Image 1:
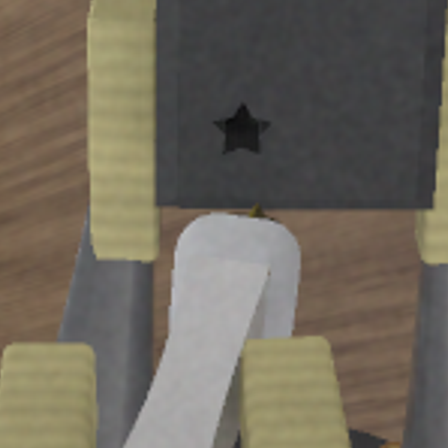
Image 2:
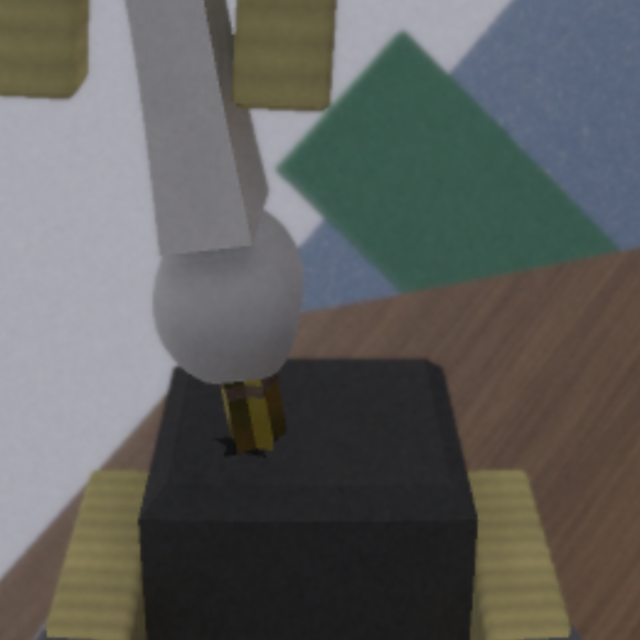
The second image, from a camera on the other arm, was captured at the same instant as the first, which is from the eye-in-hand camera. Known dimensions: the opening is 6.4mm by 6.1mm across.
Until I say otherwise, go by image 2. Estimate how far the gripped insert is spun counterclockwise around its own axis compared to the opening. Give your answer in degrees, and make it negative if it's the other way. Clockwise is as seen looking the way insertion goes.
-4
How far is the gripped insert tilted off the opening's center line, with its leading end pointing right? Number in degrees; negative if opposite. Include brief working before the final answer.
Leading end at (258, 440)
30 mm back along its center line: (198, 115)
If it were straight, that would be at (254, 110)
The difference has a component of 55.9 px left
At about 12.31 px/mm, that's 55.9 / 12.31 = 4.5 mm
Its back end leans asin(4.5 / 30) = 9° that way, so its leading end points right
Final answer: +9
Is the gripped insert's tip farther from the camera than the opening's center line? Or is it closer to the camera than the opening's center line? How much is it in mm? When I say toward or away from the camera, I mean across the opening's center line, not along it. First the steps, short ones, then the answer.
Image 2: leading end at (258, 440), opening at (245, 443)
Image 1: leading end at (255, 224), opening at (242, 131)
Let g be the gap along the axis, d the offset away from image 2's camera, and s the offset to the right in image 2
s ≈ 1.2 mm
In image 2 it looks 0.3 mm out along the axis: 0.88 g + 0.47 d = 0.3
In image 1 it looks 9.7 mm out along the axis: 0.4 g - 0.92 d - 0.02 s = 9.7
Solving: g = 4.9 mm, d = -8.5 mm
Final answer: closer, 8.5 mm
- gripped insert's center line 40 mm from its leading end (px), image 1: (185, 439)
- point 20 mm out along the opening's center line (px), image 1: (242, 216)
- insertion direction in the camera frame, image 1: [0.04, -0.21, 0.98]
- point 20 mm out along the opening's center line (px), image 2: (241, 248)
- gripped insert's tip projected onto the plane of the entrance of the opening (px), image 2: (259, 487)
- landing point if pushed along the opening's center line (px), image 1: (255, 203)
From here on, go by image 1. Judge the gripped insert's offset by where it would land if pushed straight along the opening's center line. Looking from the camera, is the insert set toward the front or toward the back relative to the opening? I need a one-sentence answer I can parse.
It is set toward the back.
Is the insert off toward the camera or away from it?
away
